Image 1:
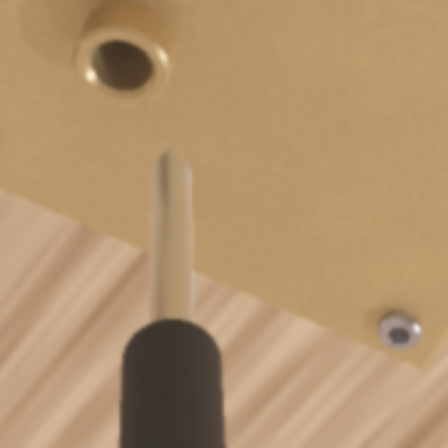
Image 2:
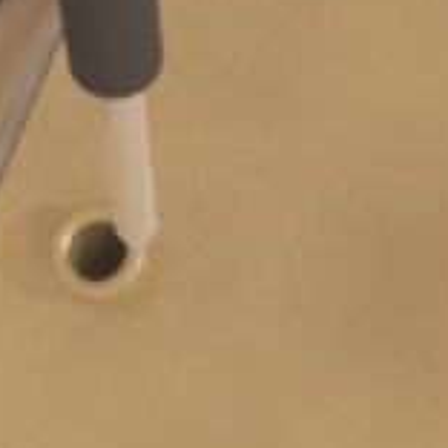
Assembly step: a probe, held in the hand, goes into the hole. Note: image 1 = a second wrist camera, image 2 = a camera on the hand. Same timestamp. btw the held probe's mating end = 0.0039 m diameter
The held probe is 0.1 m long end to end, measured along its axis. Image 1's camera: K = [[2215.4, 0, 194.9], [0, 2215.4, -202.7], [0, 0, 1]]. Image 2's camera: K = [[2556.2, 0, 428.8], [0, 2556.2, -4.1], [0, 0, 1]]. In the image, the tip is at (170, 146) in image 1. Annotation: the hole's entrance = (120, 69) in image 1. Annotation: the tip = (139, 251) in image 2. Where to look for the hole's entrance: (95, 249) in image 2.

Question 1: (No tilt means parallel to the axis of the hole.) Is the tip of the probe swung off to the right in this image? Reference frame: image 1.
No.
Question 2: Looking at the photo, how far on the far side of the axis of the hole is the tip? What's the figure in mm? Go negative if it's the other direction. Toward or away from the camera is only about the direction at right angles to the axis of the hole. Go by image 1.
0
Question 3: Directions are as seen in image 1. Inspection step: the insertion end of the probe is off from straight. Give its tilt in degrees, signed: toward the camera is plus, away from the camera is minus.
-15°
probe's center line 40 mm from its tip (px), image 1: (171, 366)
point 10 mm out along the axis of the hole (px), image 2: (69, 228)
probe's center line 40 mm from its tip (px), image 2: (115, 54)
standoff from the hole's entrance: 9 mm
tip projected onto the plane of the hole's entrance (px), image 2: (159, 268)
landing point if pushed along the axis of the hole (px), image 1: (186, 94)
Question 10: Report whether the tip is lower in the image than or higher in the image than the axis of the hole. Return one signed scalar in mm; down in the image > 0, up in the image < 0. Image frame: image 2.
2
